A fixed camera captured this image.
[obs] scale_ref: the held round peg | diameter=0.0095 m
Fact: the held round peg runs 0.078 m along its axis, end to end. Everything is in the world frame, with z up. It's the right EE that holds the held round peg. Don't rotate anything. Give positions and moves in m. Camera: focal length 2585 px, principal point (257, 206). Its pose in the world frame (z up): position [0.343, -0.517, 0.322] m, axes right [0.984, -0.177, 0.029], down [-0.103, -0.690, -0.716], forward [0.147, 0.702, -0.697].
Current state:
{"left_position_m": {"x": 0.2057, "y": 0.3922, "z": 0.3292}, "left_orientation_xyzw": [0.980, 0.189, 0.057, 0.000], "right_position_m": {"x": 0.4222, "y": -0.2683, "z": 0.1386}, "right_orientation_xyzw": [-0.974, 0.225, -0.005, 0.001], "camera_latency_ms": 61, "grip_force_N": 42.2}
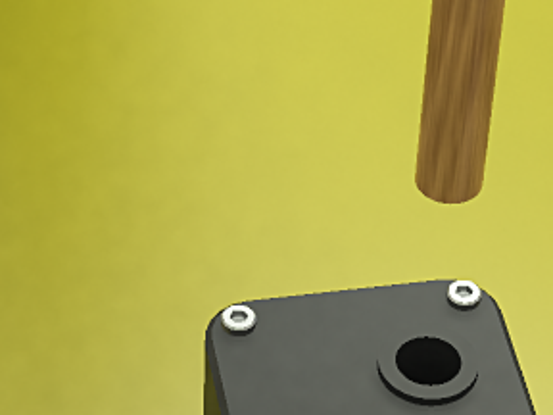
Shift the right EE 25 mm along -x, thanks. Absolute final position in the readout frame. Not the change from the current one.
{"x": 0.3972, "y": -0.2683, "z": 0.1386}
